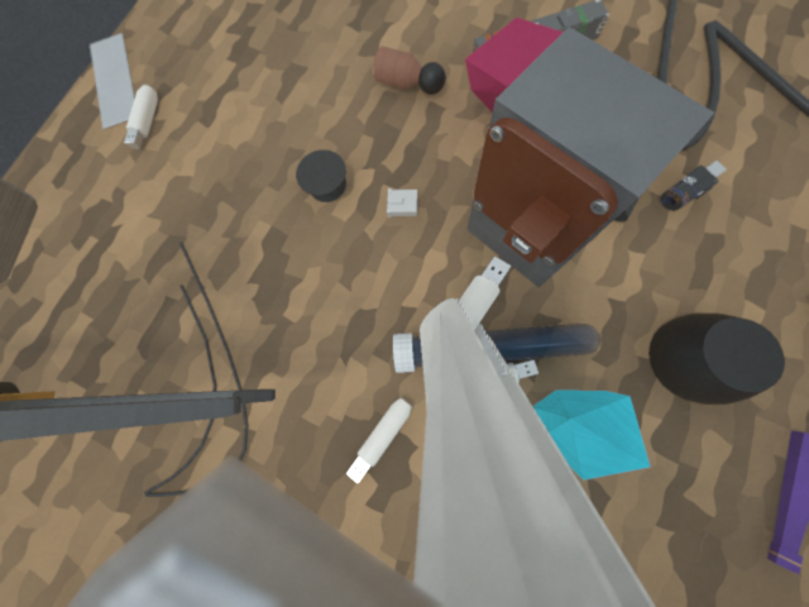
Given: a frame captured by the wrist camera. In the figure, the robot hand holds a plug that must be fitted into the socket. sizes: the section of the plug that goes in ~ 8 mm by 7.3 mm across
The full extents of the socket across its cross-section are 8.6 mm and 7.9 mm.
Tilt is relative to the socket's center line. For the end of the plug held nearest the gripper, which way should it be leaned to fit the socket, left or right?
left
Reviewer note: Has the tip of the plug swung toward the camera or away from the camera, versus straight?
The tip has swung 8° away from the camera.
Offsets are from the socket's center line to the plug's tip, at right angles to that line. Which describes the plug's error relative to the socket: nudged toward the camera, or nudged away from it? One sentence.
It's nudged away from the camera.
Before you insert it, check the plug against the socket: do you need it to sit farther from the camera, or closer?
Closer
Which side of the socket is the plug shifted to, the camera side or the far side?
The far side, 6.4 mm.
